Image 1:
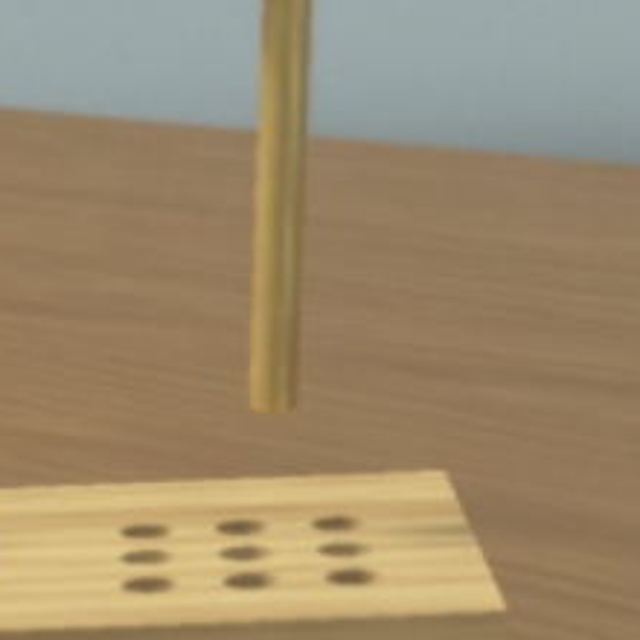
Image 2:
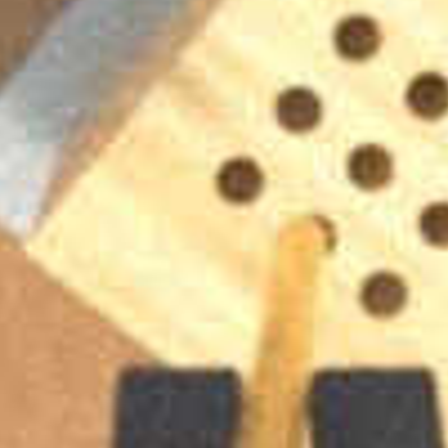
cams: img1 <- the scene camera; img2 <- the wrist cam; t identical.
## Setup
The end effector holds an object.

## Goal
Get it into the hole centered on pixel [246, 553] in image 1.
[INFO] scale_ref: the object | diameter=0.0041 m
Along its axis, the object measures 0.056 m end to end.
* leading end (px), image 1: [273, 409]
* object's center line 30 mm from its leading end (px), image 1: [286, 50]
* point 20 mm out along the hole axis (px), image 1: [237, 313]
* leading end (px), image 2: [300, 238]
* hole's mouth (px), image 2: [370, 167]
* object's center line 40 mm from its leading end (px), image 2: [276, 404]
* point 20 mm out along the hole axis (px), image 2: [386, 234]
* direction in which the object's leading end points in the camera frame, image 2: [0.07, -0.06, 1.00]
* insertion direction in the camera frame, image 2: [0.00, -0.09, 1.00]
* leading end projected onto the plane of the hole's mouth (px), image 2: [297, 203]
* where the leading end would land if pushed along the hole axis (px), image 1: [278, 531]
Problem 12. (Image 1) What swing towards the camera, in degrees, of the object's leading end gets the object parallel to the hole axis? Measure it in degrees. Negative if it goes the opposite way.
-1.2
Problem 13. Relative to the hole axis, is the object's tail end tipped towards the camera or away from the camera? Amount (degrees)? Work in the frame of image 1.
away, 1.2°
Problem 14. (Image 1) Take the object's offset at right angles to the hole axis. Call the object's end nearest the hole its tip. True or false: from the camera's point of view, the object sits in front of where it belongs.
False
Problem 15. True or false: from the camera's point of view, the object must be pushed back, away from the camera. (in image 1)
False
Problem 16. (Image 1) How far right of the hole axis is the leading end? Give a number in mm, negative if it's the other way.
2.7
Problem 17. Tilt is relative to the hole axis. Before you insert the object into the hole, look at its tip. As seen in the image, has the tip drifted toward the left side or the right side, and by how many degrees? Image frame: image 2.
The right side, 3.4 degrees
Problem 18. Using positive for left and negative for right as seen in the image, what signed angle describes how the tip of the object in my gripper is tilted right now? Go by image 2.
-3.4°
